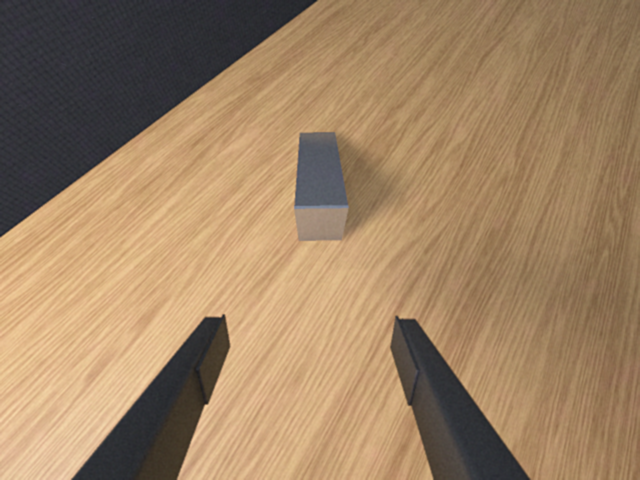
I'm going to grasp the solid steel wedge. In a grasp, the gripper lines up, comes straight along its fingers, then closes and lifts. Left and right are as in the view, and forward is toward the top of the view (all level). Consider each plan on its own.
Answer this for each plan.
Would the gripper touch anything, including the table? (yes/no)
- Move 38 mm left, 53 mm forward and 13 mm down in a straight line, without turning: no
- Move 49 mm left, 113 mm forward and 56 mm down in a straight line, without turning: yes
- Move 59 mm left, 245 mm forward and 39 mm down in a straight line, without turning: no
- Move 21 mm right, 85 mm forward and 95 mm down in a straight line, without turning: yes
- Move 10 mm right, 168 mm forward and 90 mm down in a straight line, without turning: yes
